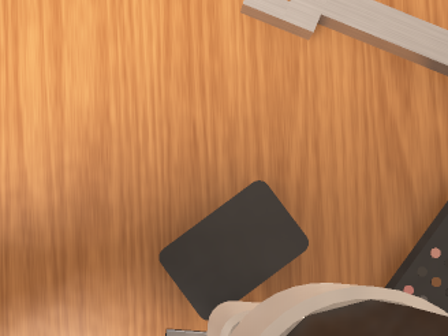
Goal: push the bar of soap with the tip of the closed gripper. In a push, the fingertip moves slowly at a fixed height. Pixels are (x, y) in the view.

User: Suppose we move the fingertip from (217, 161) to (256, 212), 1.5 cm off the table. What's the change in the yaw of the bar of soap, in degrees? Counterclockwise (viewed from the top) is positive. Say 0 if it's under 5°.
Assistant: -21
